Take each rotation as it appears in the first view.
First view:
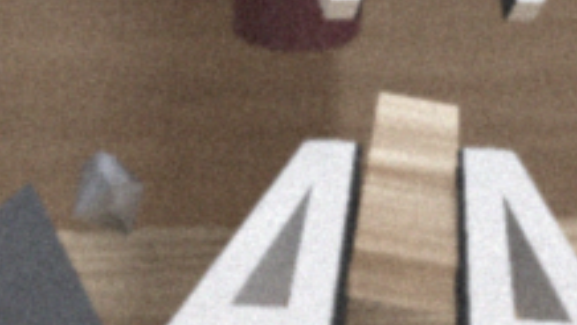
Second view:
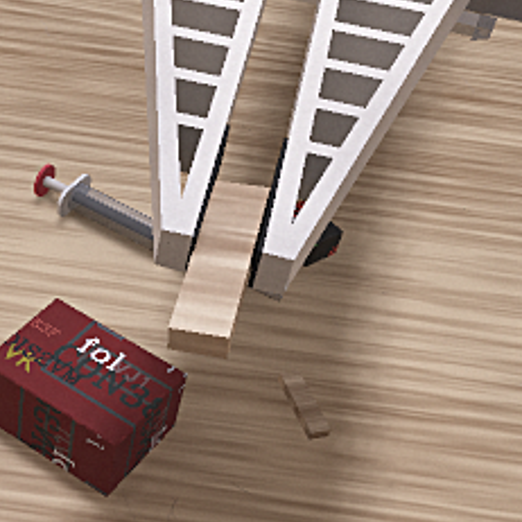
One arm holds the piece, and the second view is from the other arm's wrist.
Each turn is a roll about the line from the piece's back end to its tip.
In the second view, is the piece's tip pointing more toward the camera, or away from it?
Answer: toward
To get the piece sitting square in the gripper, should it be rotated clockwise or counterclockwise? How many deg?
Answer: counterclockwise, 7°
